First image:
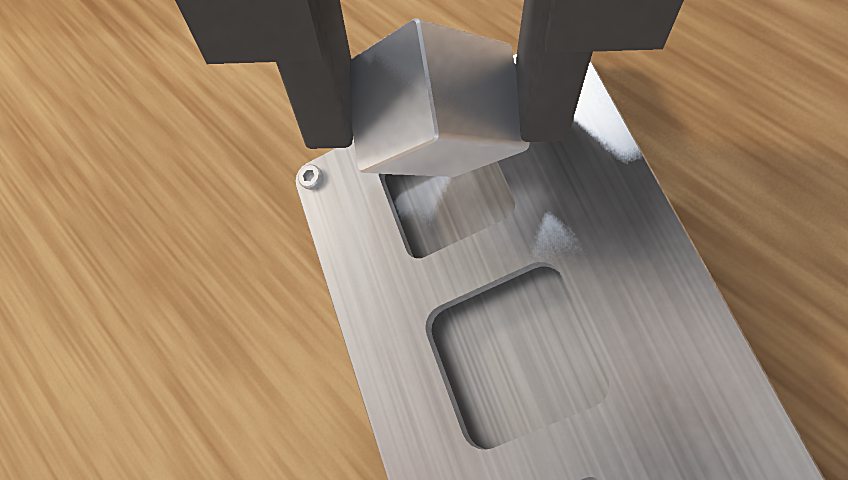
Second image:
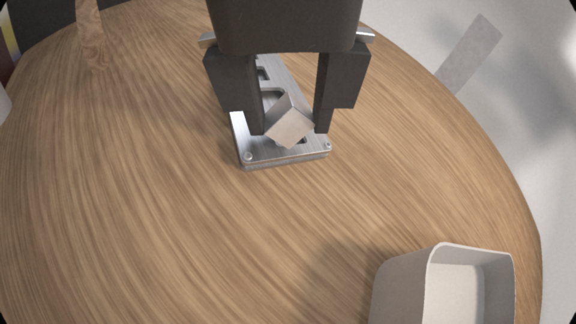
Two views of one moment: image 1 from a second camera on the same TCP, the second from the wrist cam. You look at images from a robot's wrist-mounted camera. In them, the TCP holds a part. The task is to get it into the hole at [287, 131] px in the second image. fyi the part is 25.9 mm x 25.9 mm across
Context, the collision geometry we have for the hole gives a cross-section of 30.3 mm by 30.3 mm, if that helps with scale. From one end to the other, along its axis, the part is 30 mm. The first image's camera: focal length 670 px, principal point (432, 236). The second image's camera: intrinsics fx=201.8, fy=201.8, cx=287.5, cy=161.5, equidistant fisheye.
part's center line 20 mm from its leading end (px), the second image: (292, 115)
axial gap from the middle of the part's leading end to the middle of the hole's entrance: 11 mm
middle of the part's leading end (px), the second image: (275, 132)

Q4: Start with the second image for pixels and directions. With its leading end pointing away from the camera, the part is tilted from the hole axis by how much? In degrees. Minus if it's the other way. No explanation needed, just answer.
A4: -22
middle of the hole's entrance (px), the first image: (443, 187)
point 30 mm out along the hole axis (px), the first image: (402, 140)
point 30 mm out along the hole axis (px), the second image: (297, 107)
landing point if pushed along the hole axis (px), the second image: (272, 140)
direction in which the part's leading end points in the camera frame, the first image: [0.71, -0.03, 0.70]

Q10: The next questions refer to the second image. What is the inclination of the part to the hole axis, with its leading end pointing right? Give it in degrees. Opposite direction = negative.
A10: -23

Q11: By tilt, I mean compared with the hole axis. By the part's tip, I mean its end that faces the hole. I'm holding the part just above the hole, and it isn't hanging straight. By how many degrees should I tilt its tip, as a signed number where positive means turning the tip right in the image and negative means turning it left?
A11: 23°
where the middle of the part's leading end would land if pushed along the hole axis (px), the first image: (491, 131)
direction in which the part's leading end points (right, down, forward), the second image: [-0.68, 0.57, 0.45]
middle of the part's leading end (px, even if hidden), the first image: (480, 112)
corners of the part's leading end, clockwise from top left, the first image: (436, 82), (510, 44), (529, 147), (452, 175)

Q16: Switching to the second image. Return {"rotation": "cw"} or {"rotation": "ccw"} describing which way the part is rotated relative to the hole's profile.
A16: {"rotation": "cw"}

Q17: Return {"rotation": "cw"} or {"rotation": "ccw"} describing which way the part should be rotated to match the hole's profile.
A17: {"rotation": "ccw"}
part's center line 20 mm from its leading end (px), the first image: (420, 104)

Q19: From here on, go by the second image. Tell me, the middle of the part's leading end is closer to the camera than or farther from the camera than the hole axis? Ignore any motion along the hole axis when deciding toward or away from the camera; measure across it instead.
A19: closer

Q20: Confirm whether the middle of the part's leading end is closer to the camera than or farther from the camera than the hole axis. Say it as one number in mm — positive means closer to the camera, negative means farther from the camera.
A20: 16
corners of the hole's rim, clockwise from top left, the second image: (266, 120), (296, 118), (308, 142), (277, 147)

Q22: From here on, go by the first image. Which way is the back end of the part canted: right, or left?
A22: It's canted left.

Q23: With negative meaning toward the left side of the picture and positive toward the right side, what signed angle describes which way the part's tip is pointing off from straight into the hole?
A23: +28°

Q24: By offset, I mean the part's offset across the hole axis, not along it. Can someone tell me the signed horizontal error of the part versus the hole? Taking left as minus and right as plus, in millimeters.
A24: +13 mm

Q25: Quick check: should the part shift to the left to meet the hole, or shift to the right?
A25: It should shift to the left.
